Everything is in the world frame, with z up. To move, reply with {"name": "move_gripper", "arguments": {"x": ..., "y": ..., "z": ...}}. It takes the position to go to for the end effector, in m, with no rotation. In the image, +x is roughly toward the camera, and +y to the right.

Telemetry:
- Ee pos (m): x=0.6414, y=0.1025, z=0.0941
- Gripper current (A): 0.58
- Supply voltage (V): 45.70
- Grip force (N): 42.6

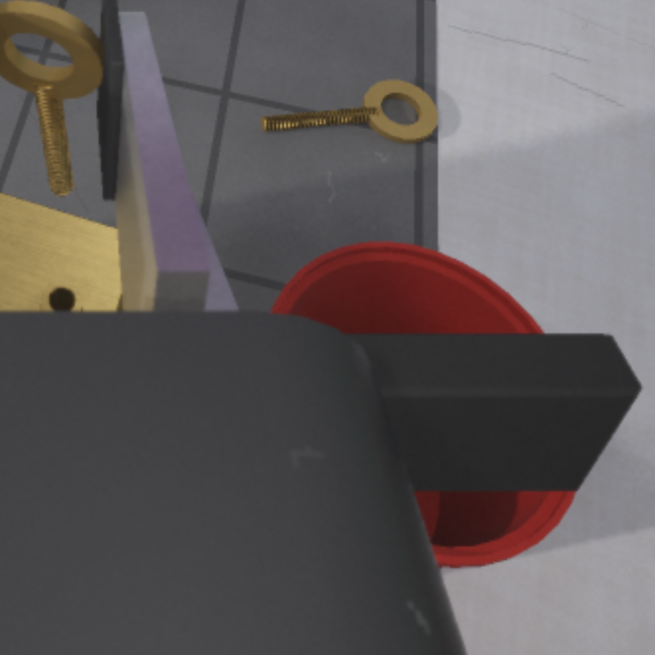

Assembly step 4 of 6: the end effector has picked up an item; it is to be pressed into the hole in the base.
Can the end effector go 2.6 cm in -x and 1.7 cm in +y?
{"name": "move_gripper", "arguments": {"x": 0.6154, "y": 0.1195, "z": 0.0941}}
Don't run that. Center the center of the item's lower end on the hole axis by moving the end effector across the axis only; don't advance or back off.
{"name": "move_gripper", "arguments": {"x": 0.6498, "y": 0.1018, "z": 0.0941}}
